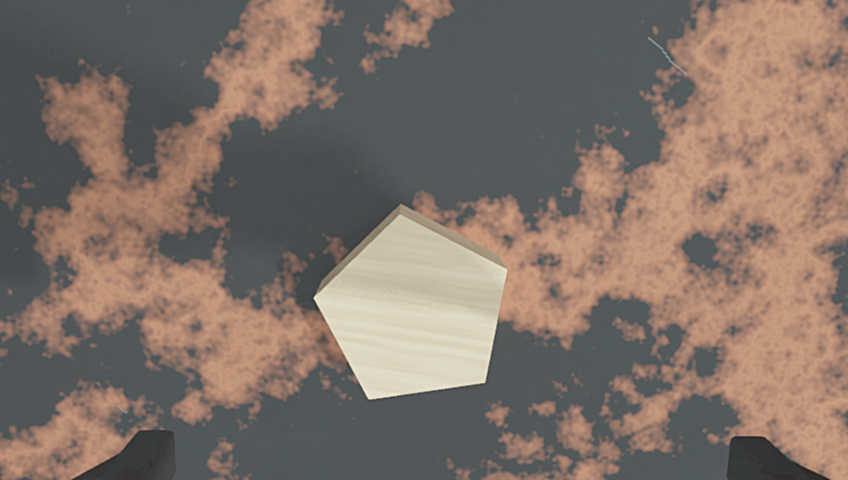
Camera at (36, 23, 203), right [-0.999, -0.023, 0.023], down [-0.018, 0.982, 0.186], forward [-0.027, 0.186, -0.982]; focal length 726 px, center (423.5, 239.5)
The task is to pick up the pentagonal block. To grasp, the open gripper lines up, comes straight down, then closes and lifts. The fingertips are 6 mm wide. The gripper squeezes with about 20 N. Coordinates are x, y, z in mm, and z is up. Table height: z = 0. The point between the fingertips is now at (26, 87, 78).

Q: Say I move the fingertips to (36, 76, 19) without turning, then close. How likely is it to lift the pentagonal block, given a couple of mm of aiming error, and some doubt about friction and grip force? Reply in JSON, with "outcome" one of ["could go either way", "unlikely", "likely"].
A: {"outcome": "could go either way"}

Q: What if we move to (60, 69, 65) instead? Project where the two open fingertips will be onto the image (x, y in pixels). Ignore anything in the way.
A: (19, 335) and (542, 342)

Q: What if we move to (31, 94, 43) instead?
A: (202, 408) and (641, 413)
